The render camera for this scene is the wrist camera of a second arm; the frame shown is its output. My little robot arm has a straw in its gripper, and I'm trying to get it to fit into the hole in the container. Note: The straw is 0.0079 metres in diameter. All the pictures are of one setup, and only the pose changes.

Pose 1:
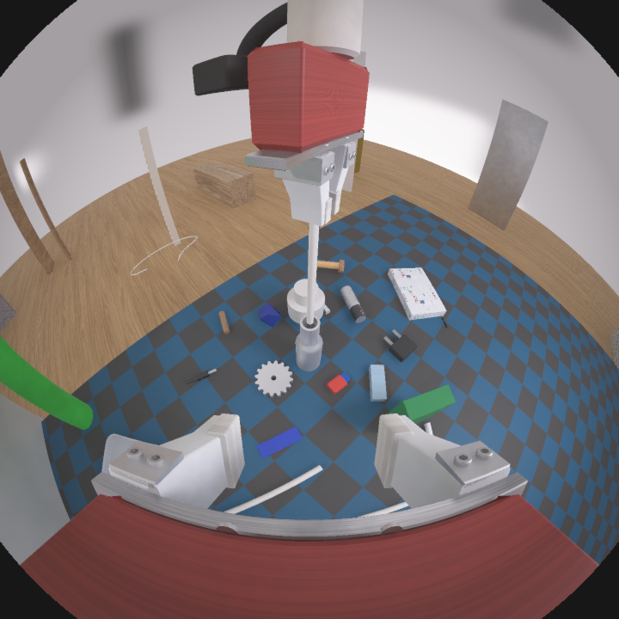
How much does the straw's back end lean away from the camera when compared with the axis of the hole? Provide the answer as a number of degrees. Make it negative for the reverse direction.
0
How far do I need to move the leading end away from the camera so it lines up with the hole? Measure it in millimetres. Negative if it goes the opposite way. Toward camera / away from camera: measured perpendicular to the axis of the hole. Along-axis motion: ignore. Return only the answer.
0.0
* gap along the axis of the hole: 1.6 mm

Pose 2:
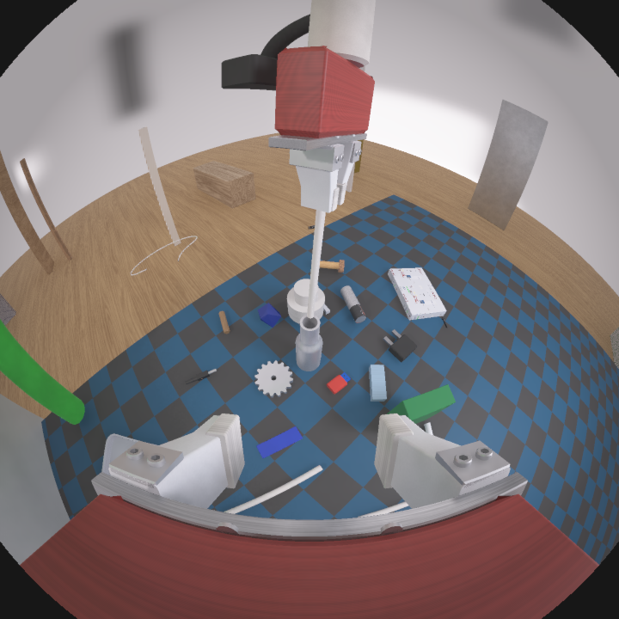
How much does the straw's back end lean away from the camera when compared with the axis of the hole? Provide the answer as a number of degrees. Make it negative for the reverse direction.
4
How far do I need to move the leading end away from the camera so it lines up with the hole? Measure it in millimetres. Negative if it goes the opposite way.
-8.2
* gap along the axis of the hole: 1.9 mm

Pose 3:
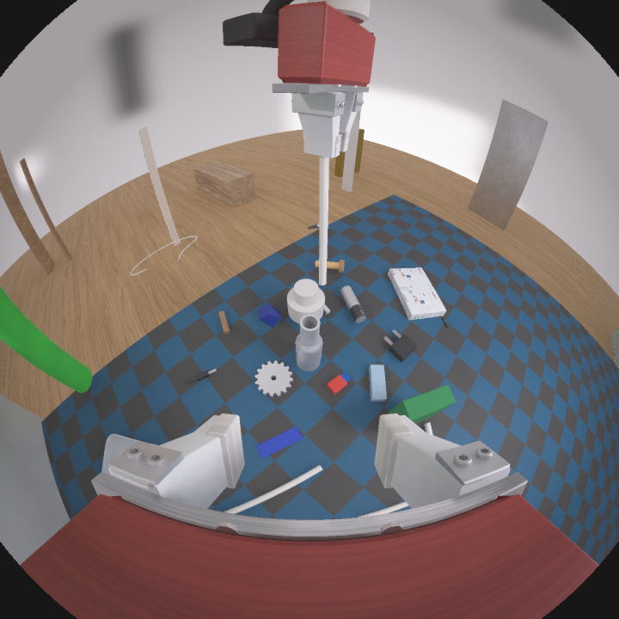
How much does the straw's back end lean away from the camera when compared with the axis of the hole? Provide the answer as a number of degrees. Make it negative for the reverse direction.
7
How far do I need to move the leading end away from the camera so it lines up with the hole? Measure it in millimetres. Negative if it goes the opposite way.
-24.1
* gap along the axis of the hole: 41.4 mm

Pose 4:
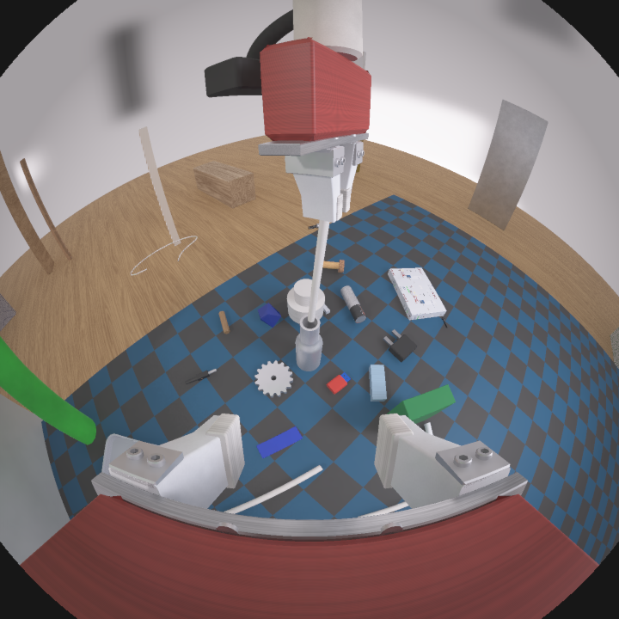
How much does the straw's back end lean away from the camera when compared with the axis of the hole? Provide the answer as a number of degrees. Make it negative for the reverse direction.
0
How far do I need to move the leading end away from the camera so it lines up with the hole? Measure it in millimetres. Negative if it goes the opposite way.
-1.9
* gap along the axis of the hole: 3.2 mm

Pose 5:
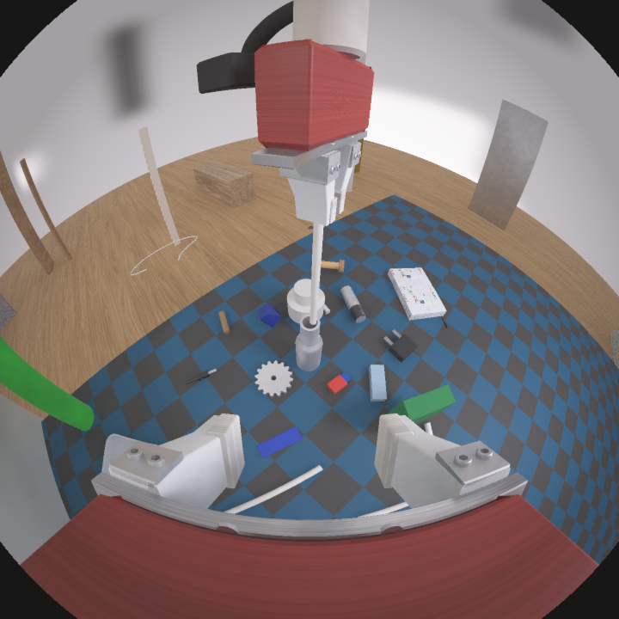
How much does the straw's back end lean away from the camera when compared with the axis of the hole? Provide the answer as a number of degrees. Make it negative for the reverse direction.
0
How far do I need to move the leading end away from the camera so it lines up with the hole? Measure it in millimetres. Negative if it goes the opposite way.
0.9
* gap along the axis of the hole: 2.5 mm
